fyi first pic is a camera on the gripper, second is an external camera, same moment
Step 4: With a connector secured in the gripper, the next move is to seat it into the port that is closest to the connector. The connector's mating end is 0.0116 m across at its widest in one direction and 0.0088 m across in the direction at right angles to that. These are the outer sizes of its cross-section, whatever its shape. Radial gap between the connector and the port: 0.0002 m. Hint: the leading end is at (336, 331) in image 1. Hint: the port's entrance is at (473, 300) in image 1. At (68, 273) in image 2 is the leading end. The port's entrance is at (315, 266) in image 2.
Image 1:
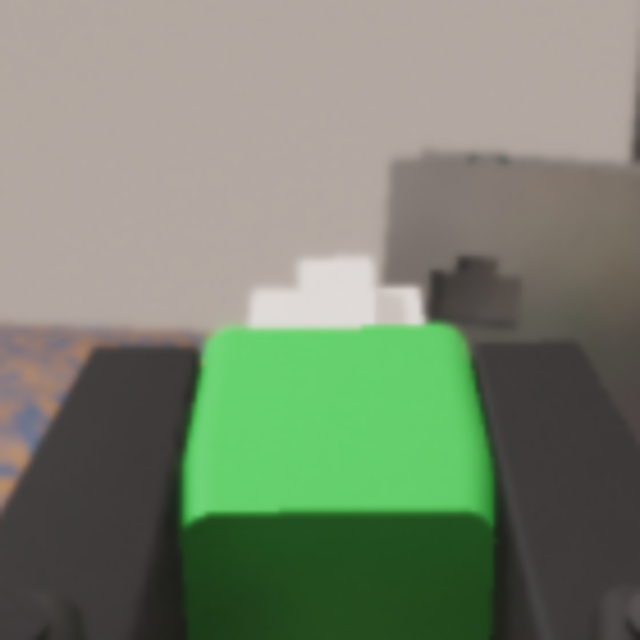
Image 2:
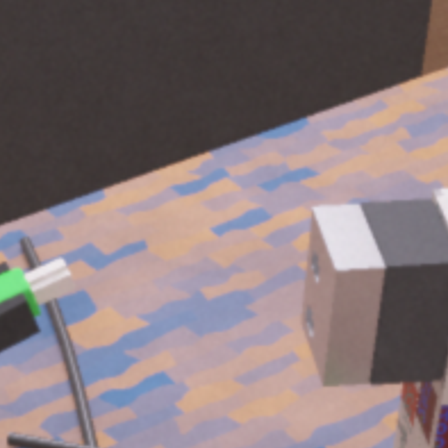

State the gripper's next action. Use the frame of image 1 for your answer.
Tilt the connector's rear end 11° to the left and 18° toward the top of the picture, pivoting on its leading end. Twist it 3° clockwise, as seen from its rear end. Move the connector 3.0 mm toward the bottom of the picture. Then slide it straight in.
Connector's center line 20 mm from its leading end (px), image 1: (337, 457)
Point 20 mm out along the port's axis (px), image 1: (455, 310)
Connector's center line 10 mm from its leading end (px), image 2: (43, 284)
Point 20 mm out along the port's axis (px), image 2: (262, 269)
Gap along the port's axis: 91.1 mm
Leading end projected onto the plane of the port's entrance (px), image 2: (315, 259)
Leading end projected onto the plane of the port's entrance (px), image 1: (472, 277)
